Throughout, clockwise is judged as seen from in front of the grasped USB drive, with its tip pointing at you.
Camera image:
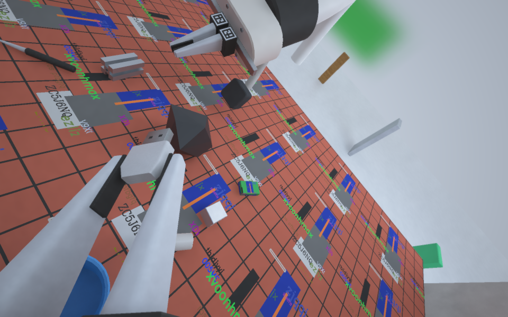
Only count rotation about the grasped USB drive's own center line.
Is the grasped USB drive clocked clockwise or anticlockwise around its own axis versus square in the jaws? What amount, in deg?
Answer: Clockwise, 11 deg

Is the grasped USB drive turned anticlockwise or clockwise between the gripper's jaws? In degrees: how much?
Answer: Clockwise, 11 deg
